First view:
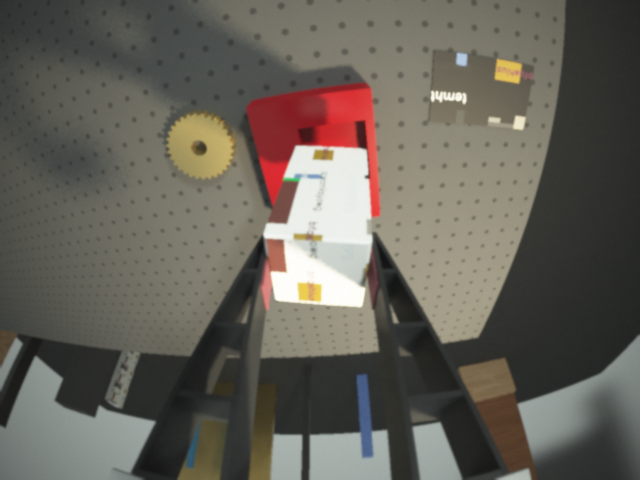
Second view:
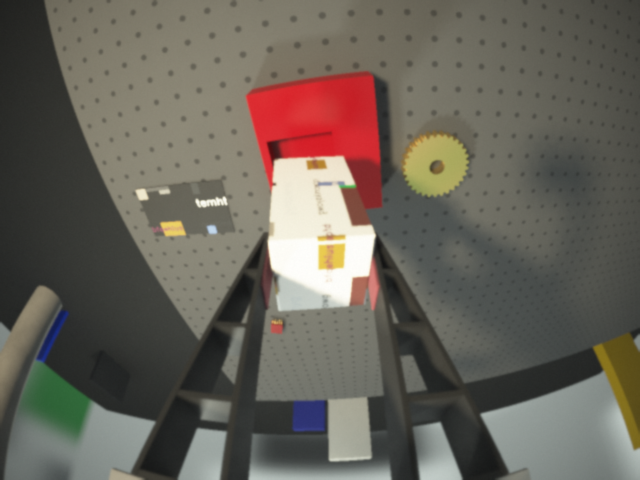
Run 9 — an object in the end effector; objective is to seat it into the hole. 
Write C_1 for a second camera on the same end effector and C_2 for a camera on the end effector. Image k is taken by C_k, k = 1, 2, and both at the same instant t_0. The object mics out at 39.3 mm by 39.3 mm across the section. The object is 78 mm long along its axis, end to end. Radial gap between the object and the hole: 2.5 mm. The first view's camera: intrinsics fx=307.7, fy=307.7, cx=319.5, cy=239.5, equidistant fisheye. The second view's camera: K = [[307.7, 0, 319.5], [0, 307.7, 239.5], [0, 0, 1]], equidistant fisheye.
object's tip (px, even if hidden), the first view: (330,176)
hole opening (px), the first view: (335,154)
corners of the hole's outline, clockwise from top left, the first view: (297,129), (365,120), (370,178), (309,186)
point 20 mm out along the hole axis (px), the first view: (337,167)
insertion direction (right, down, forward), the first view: [0.00, -0.64, 0.77]
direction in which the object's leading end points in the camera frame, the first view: [0.09, -0.67, 0.74]
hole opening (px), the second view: (304,165)
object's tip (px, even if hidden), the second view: (309,187)
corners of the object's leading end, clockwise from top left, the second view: (276,160), (341,157), (339,211), (281,214)
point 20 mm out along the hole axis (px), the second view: (303,179)
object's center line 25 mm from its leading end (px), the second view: (312,208)
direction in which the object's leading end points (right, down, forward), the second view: [-0.09, -0.61, 0.79]
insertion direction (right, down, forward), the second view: [0.00, -0.64, 0.77]
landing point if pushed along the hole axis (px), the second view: (310,164)
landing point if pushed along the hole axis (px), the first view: (329,155)
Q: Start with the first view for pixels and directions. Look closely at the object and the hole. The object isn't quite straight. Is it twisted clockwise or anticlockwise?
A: clockwise
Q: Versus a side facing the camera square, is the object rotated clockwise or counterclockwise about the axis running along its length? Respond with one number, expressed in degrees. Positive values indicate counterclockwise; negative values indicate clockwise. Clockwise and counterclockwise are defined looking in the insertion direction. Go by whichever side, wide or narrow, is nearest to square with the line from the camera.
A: +6
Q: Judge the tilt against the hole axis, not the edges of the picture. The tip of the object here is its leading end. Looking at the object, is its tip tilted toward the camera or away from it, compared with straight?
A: toward
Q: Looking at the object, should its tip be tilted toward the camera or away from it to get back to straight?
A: away
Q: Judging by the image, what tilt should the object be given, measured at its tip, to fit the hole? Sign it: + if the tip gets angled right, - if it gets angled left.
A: -6°
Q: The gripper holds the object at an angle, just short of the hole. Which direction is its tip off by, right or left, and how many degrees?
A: Right, 6 degrees
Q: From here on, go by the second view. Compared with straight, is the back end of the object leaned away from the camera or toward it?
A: Toward the camera
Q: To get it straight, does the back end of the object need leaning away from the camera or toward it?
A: Away from the camera
